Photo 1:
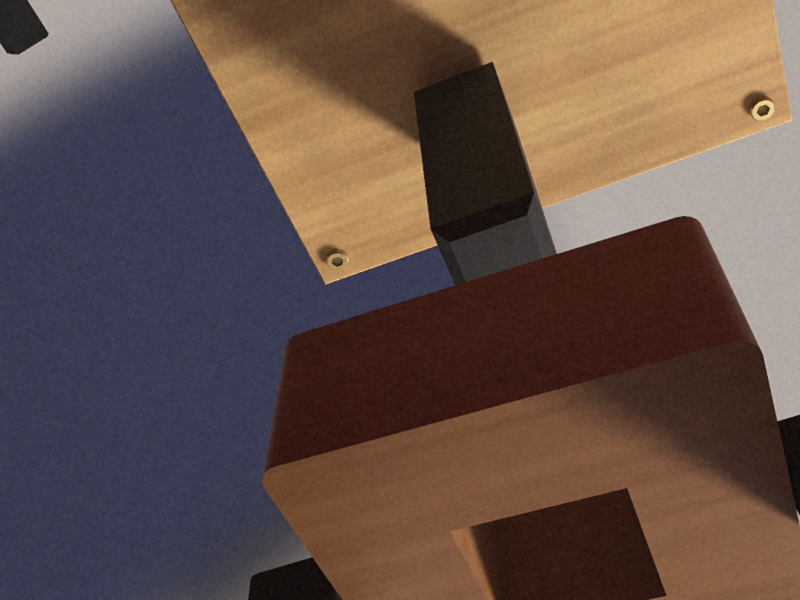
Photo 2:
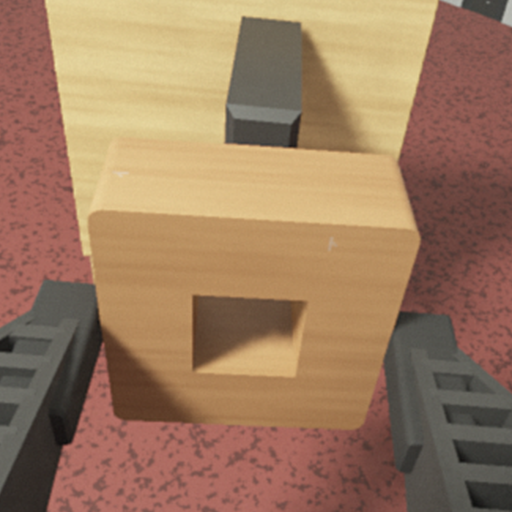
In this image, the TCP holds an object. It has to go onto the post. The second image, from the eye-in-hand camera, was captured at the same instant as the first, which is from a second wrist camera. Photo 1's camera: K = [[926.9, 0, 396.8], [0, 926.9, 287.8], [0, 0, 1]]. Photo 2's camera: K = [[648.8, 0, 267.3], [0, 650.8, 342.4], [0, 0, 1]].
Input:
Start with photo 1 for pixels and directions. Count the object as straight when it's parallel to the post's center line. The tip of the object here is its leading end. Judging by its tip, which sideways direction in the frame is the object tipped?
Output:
Right
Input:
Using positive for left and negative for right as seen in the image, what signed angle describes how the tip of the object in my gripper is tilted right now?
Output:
-3°
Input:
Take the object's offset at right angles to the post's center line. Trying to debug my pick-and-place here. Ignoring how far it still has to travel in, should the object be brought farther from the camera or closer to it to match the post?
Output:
Farther
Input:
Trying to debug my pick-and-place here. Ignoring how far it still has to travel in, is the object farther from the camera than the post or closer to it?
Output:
Closer
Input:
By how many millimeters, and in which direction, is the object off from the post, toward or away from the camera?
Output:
1.7 mm toward the camera
